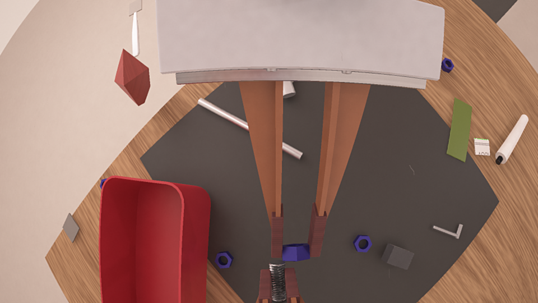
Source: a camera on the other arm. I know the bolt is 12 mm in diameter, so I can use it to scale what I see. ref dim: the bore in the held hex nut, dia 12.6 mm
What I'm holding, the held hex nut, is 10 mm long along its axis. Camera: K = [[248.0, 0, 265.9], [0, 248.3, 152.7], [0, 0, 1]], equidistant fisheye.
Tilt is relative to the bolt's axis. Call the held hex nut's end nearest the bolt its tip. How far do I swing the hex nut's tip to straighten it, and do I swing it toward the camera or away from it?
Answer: 10°, away from the camera

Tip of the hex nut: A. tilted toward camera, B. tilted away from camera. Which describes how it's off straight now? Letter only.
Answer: A
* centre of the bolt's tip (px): (277, 262)
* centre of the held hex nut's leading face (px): (295, 258)
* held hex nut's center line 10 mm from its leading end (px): (295, 245)
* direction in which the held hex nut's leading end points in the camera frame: [0.05, 0.97, -0.25]
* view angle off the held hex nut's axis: 80 degrees
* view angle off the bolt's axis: 70 degrees
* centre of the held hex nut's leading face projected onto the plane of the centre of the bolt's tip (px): (295, 261)
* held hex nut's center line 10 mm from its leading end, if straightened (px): (295, 245)
